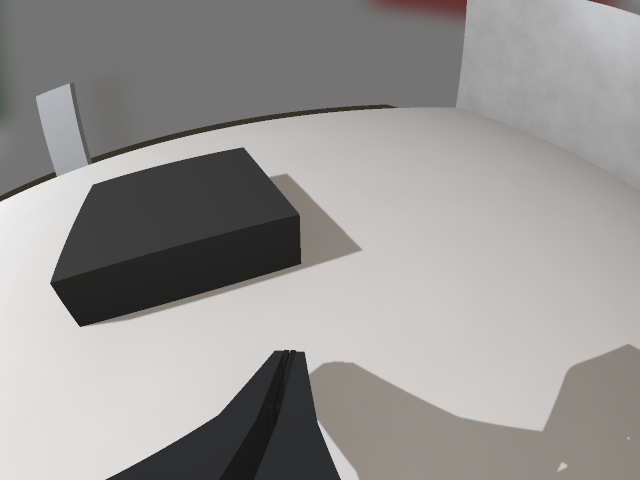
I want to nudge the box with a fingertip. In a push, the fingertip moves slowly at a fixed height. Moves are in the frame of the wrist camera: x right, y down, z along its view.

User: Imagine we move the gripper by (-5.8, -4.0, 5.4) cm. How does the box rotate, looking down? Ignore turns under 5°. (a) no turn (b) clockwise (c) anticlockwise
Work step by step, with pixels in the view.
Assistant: The push goes from (290, 366) to (194, 247).
In the view, it goes mostly up.
The center of mass is at (171, 216). Projected to the push's height, it's at (173, 222).
The push's line passes through the center of mass.
Pushing up, through the center of mass, slides it with almost no turn.
Answer: a

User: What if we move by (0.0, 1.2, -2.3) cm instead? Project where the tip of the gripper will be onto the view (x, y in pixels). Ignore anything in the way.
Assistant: (285, 431)

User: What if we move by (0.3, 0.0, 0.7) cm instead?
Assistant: (300, 358)

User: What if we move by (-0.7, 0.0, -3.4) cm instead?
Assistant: (252, 417)

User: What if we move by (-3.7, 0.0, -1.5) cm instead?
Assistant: (177, 375)

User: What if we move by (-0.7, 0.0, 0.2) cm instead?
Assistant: (270, 363)

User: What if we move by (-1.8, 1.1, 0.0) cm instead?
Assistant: (242, 391)
